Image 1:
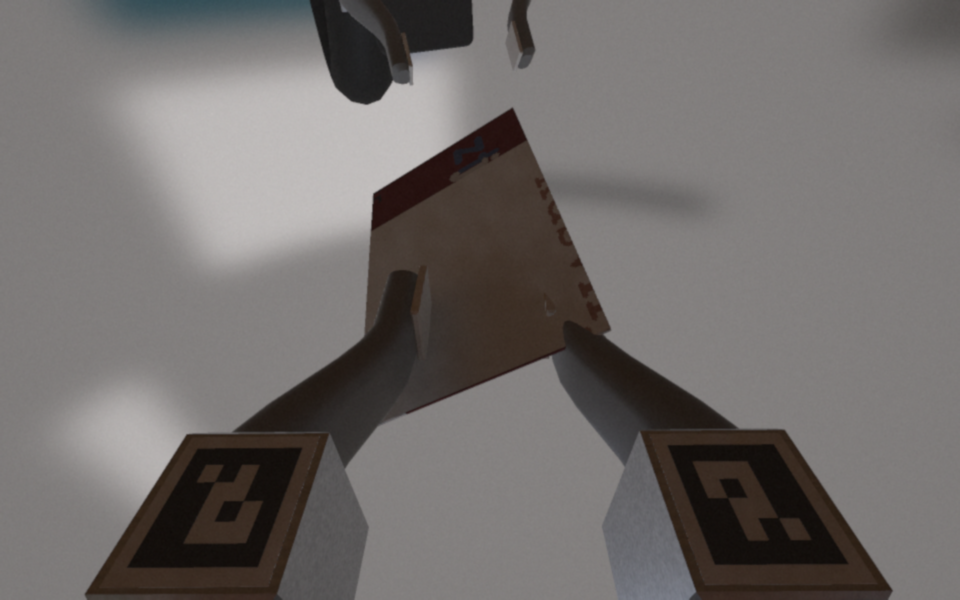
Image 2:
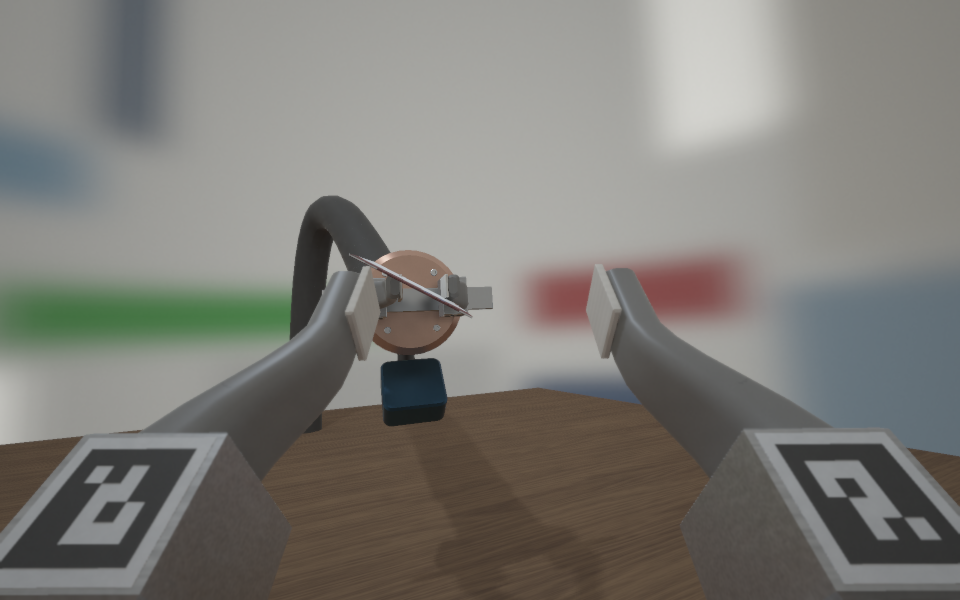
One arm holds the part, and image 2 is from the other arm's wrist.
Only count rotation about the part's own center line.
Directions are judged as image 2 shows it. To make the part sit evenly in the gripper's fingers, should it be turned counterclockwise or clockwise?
counterclockwise
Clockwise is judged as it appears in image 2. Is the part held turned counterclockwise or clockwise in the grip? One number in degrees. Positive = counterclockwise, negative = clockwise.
-28
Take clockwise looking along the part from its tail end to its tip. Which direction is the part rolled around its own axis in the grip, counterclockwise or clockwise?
counterclockwise
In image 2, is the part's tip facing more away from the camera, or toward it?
toward
